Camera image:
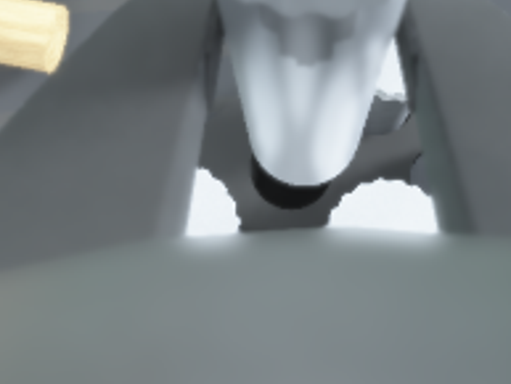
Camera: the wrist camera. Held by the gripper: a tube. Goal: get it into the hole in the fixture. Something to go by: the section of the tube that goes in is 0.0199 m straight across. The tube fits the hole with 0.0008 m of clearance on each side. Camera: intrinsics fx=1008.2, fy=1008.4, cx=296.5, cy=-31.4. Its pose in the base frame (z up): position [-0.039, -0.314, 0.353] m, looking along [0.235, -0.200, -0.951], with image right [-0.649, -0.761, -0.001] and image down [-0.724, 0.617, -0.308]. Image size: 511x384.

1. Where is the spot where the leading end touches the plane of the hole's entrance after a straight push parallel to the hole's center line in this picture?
(302,180)
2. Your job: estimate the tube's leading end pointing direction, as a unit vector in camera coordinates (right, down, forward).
[0.00, 0.34, 0.94]
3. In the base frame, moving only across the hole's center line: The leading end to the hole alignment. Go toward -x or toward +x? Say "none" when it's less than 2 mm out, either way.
+x
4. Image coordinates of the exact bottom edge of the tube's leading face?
(304,180)
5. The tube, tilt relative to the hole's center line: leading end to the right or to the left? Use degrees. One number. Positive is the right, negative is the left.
0
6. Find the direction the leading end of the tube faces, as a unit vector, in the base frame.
[-0.03, 0.02, -1.00]
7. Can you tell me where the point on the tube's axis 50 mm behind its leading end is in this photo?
(307,60)
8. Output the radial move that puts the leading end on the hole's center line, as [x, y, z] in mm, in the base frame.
[4.3, 0.1, 0.0]
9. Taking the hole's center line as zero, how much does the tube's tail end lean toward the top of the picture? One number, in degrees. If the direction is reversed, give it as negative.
+2
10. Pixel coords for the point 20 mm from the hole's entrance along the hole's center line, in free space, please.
(290,157)
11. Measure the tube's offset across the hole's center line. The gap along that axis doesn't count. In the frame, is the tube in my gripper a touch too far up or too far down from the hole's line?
down
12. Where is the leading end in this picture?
(304,131)
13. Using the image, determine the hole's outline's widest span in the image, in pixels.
84 px
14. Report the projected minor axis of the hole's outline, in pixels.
82 px
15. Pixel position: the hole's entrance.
(291,167)
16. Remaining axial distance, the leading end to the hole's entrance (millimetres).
Unclear from nearly end-on: roughly 64 to 92 mm. A side view would help.
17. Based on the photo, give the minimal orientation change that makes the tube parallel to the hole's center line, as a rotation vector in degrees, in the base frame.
[-1, -1, 0]
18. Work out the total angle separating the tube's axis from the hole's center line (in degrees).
2 deg
